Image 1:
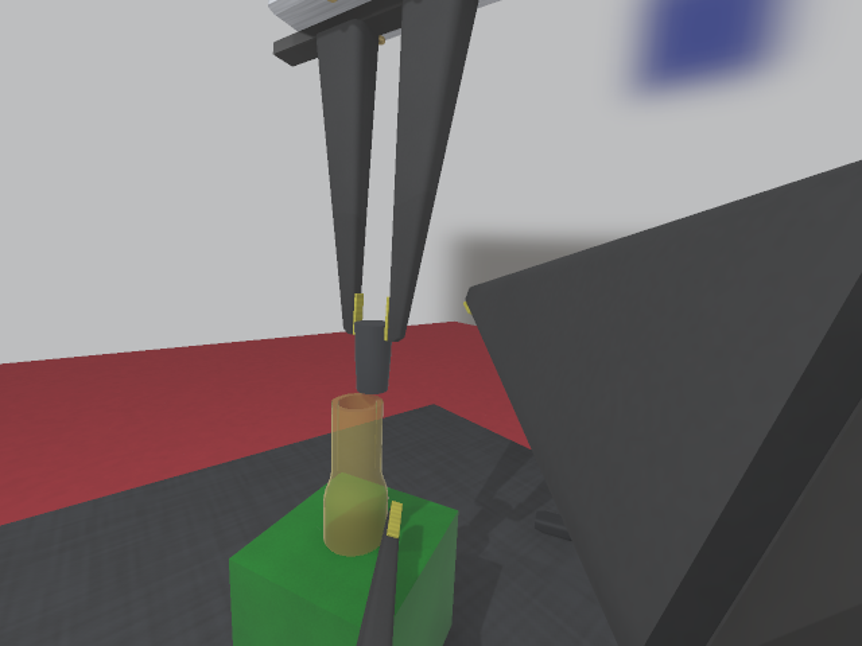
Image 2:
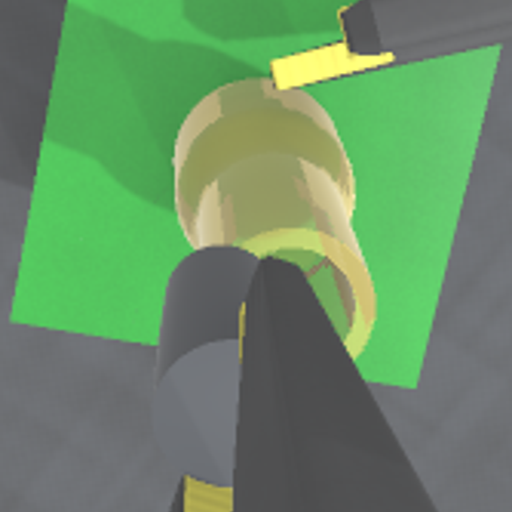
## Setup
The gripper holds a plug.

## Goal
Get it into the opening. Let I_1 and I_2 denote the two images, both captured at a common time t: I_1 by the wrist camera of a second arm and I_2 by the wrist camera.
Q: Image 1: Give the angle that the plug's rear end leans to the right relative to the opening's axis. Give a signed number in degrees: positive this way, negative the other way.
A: 0
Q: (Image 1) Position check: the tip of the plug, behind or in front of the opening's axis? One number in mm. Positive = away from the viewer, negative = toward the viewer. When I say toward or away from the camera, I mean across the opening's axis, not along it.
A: 6.7
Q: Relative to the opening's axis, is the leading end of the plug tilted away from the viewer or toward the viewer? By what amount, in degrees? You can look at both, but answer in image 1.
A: 0 degrees
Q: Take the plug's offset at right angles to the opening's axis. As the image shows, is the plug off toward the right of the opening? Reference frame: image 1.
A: Yes
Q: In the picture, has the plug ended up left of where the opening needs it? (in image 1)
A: No
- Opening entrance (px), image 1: [357, 401]
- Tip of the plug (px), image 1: [372, 389]
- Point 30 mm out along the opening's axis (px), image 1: [358, 329]
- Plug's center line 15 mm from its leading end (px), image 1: [373, 354]
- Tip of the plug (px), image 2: [221, 297]
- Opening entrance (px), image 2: [290, 309]
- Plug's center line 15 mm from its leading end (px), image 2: [226, 353]
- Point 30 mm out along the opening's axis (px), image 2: [317, 432]
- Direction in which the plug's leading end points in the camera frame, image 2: [-0.05, -0.23, 0.97]
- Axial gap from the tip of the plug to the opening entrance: 3.0 mm
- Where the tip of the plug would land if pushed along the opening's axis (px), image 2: [220, 288]
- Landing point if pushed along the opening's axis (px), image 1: [372, 395]
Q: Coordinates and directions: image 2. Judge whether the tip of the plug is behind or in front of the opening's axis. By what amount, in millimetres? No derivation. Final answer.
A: In front, 4.2 mm
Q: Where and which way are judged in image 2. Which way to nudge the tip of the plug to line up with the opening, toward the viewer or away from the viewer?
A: Away
